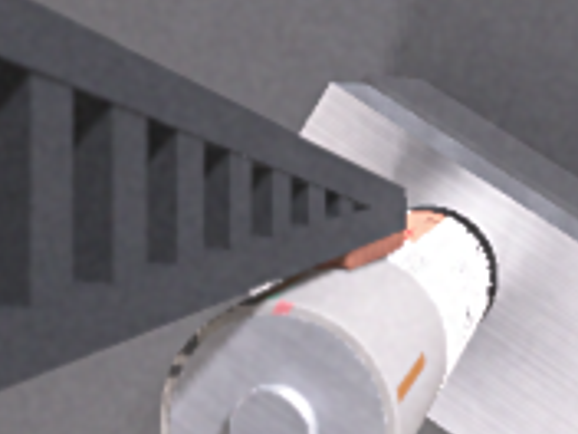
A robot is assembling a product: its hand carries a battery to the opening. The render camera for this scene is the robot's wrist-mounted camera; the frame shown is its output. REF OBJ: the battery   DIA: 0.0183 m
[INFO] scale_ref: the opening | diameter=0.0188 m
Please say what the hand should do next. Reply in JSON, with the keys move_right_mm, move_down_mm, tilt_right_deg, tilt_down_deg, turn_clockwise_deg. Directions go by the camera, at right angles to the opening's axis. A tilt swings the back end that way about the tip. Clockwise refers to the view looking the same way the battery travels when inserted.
{"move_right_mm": 0.3, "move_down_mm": 0.0, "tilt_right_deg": 0, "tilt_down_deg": 0, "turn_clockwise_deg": 0}

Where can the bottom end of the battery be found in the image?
[421, 280]

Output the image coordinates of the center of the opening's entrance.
[429, 274]

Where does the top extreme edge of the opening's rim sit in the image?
[429, 205]

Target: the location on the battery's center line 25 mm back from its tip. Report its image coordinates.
[384, 317]

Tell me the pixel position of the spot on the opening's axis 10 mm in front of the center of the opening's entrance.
[417, 286]

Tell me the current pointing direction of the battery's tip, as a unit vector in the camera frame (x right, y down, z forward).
[0.19, 0.00, 0.98]

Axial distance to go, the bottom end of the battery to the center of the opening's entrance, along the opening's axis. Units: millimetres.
Hard to tell when looking along the axis: about 0 to 10 mm. A side view would help.

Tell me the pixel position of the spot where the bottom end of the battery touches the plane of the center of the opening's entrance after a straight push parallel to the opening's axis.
[427, 274]
